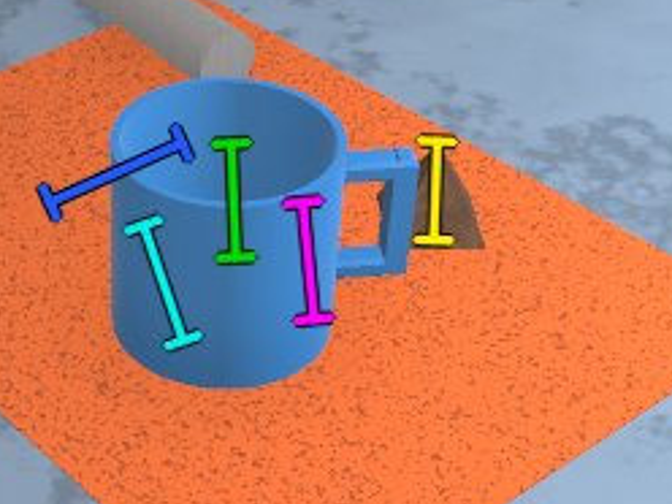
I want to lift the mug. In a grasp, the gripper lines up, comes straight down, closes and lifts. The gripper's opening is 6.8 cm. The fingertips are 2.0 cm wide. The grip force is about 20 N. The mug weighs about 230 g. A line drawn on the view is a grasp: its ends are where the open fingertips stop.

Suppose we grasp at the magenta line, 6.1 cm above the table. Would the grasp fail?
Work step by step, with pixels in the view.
Open fingertips: (314, 319) and (302, 202)
Way in: clear.
The fingers overlap it by 2.3 cm from their tips.
Width at the pads: 1.3 cm
Once gripped, the pads press on it about 5° from head-on.
Weight: about 230 g
Center of mass: (238, 245), 3.7 cm horizontally from the middle of where it's gripped
The pads can hold that.
Answer: No
